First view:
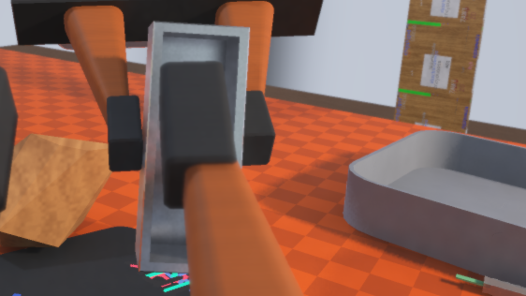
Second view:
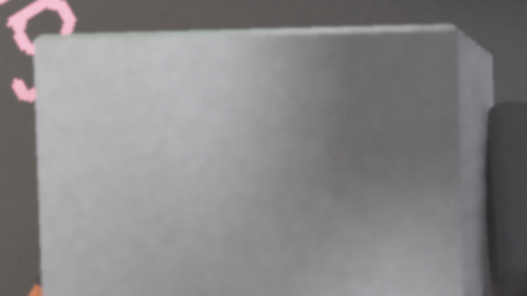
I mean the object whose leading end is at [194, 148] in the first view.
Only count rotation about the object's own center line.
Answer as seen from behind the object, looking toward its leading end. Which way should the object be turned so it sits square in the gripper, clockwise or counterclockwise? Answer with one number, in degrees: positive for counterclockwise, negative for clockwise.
-6
